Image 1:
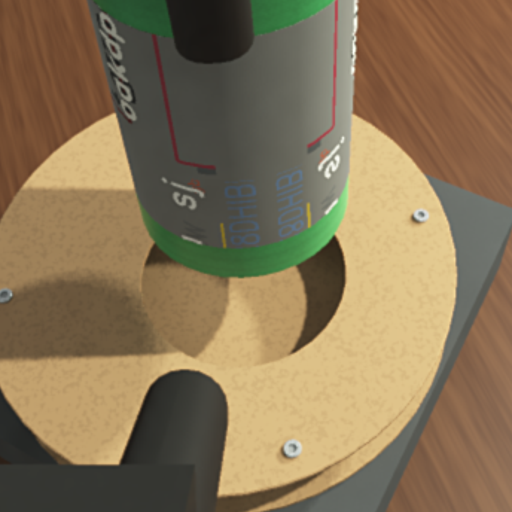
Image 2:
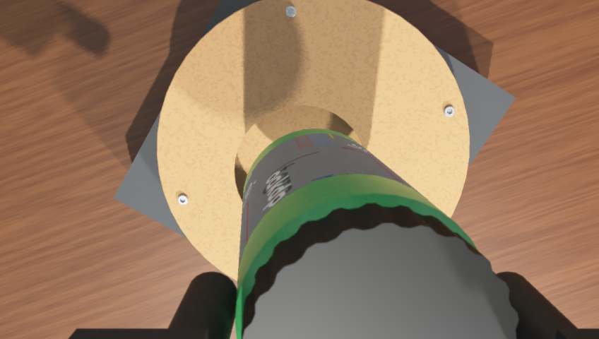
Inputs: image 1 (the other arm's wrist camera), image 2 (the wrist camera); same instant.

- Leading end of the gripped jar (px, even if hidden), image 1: (244, 197)
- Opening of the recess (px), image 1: (243, 271)
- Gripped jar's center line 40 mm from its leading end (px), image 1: (233, 86)
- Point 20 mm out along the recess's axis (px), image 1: (237, 234)
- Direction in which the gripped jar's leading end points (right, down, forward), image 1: [0.02, 0.65, 0.76]
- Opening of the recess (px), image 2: (301, 172)
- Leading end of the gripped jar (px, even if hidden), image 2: (313, 197)
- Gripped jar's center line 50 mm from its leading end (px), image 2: (333, 244)
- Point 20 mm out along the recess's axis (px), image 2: (302, 182)
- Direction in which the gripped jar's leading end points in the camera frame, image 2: [-0.09, -0.23, 0.97]
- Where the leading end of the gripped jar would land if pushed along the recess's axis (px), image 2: (309, 178)
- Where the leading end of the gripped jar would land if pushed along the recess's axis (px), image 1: (253, 260)
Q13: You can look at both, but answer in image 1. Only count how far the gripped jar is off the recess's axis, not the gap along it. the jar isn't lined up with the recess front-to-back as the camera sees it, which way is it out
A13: back, away from the camera
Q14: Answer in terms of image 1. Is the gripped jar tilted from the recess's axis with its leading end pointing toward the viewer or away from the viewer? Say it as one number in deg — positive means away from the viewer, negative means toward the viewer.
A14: -4
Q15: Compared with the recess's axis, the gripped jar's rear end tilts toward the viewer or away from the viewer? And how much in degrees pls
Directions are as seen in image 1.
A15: Away, 4°
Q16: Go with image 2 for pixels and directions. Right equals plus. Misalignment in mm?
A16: 4.0 mm
